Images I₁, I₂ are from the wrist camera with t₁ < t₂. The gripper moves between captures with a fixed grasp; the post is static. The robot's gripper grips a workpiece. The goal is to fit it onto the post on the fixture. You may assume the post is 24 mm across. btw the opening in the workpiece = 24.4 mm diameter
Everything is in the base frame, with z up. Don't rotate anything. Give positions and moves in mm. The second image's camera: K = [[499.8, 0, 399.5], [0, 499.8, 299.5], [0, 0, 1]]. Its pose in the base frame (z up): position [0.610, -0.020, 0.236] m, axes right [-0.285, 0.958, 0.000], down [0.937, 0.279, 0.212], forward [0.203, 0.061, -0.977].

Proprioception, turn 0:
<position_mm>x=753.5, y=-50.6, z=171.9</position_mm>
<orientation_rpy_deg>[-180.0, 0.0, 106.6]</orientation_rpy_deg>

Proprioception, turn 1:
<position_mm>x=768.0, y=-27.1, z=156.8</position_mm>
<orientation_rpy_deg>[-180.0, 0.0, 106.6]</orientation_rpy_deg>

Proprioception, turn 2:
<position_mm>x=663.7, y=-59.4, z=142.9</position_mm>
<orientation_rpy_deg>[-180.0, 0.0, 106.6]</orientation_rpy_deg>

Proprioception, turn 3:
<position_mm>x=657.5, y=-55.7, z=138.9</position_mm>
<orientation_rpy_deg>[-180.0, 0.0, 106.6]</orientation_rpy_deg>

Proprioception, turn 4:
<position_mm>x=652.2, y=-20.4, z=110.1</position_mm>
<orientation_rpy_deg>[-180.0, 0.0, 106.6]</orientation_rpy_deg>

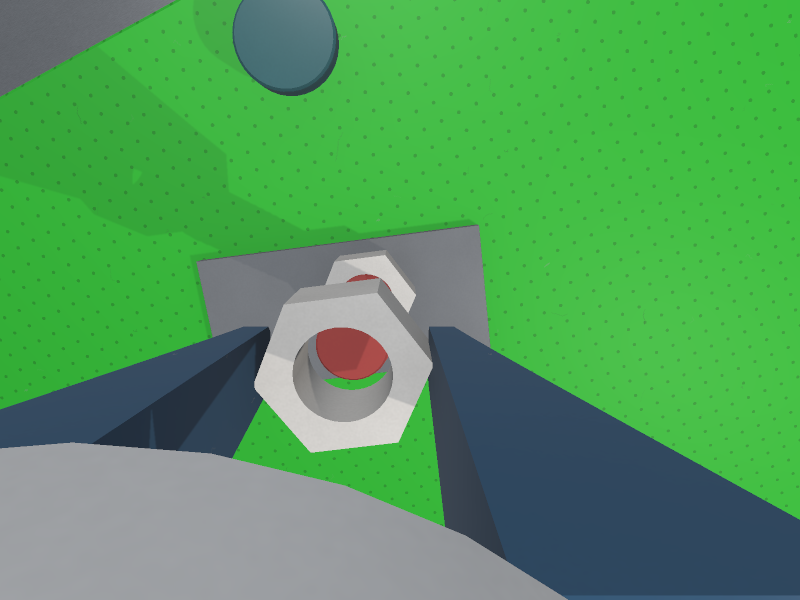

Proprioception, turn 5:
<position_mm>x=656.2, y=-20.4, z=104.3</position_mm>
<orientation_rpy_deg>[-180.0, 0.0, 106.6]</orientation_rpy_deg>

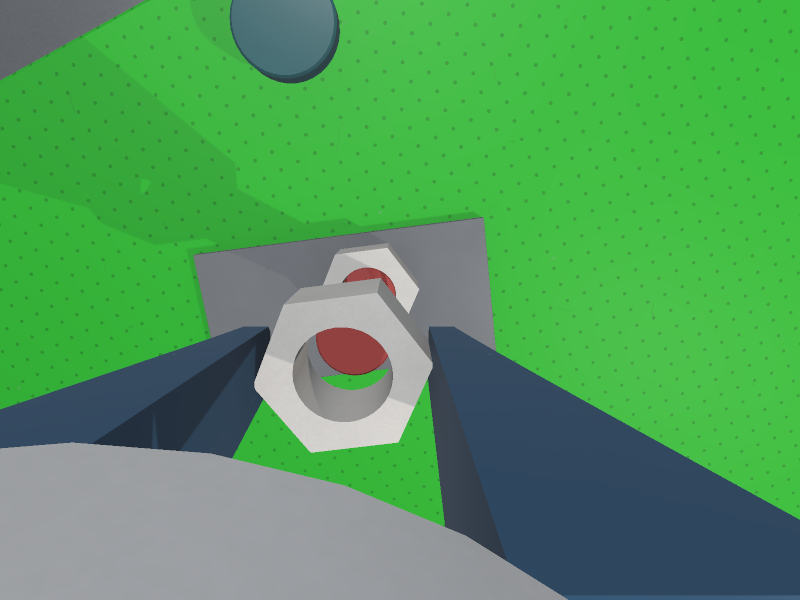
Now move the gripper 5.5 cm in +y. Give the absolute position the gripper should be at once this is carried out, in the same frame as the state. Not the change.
x=656.2, y=34.6, z=104.3
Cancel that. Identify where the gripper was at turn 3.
x=657.5, y=-55.7, z=138.9
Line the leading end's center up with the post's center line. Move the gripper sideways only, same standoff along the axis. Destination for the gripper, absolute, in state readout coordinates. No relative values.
x=656.2, y=-20.4, z=104.3
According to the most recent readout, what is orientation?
[-180.0, 0.0, 106.6]
